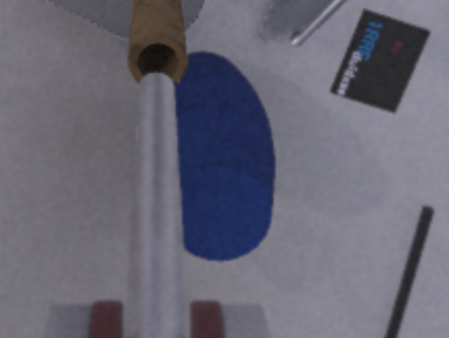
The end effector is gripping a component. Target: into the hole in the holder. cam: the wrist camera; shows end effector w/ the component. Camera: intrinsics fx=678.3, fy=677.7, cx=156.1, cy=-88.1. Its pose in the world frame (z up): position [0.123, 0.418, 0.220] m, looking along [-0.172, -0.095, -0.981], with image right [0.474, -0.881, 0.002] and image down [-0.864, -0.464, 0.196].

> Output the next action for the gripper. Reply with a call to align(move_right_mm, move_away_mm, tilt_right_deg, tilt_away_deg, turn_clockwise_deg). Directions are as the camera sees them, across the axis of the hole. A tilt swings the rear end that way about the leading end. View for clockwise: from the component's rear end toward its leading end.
align(0.2, 0.0, 0, 0, 0)
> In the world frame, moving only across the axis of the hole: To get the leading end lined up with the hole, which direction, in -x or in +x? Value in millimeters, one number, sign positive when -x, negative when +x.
-0.1
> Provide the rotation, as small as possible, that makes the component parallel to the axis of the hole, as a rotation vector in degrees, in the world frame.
[0, 0, 0]
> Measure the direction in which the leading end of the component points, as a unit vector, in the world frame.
[0.00, 0.00, -1.00]
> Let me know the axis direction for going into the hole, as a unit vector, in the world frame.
[0.00, 0.00, -1.00]
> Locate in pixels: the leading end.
(156, 89)
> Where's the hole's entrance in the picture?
(157, 62)
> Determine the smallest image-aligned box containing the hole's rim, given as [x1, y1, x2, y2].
[137, 43, 178, 81]
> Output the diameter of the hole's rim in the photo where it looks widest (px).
41 px
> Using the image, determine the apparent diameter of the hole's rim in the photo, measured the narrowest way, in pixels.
38 px
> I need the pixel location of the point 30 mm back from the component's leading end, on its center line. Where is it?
(156, 243)
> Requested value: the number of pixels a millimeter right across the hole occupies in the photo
6.9
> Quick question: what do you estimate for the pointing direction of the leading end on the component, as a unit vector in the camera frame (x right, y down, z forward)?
[0.00, -0.20, 0.98]
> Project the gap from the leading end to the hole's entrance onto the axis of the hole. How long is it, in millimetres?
8.5 mm
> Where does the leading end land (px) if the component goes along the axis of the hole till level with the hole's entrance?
(156, 62)
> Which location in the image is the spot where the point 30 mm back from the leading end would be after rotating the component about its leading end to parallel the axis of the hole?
(156, 242)
